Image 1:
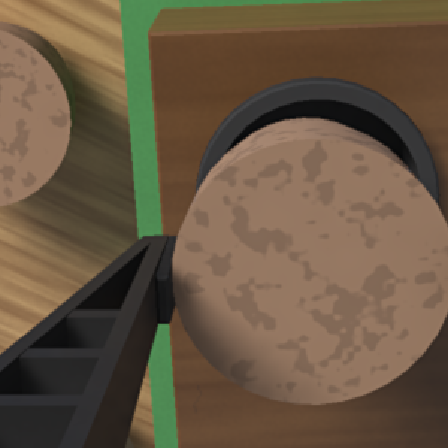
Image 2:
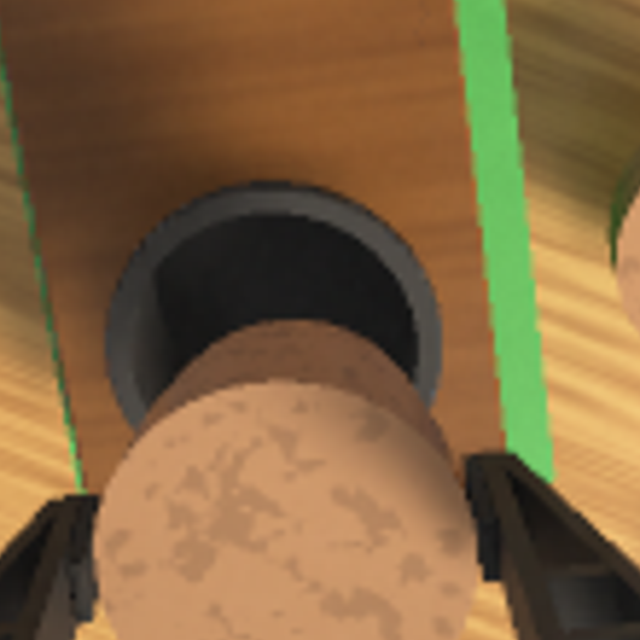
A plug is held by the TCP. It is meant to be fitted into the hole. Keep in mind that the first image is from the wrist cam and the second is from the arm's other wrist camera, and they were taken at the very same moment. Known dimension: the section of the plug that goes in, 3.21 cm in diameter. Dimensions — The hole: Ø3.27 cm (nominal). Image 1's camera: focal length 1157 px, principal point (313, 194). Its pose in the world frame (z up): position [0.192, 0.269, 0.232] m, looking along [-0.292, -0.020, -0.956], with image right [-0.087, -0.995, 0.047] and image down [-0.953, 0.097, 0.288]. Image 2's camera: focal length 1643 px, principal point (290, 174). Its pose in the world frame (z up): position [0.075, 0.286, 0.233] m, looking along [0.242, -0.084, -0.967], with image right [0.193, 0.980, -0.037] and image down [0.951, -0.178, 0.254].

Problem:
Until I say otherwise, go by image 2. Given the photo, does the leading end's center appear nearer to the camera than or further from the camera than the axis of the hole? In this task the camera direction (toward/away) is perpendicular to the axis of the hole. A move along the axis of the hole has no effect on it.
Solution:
Further
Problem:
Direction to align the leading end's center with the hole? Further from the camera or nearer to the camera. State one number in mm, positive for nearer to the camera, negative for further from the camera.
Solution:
3
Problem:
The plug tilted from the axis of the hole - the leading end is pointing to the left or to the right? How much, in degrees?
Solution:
0°
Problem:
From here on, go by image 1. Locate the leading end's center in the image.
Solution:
(305, 213)
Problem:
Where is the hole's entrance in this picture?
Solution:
(317, 201)
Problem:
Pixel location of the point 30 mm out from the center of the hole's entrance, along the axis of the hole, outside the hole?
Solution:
(329, 268)
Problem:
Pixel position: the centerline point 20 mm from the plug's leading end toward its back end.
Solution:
(312, 262)
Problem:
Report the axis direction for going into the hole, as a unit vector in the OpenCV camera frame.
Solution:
[-0.05, -0.29, 0.96]
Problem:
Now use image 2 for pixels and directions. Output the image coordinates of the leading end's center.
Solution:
(294, 446)
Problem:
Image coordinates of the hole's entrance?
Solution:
(273, 351)
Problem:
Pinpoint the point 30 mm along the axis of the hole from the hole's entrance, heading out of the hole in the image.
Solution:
(258, 464)
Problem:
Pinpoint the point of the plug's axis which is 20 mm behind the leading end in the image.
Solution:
(286, 537)
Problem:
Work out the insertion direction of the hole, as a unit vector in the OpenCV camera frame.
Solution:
[0.04, -0.25, 0.97]
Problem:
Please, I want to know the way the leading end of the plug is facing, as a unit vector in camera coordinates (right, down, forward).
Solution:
[0.04, -0.25, 0.97]
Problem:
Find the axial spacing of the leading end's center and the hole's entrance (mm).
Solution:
18 mm
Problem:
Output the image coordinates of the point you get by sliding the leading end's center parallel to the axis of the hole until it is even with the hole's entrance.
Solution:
(300, 380)
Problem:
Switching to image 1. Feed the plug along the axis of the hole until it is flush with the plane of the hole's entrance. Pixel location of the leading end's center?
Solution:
(301, 178)
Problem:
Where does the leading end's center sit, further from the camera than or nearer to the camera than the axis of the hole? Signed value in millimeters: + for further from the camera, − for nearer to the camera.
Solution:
-4
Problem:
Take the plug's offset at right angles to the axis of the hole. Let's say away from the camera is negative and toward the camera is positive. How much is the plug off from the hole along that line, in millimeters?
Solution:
+4 mm
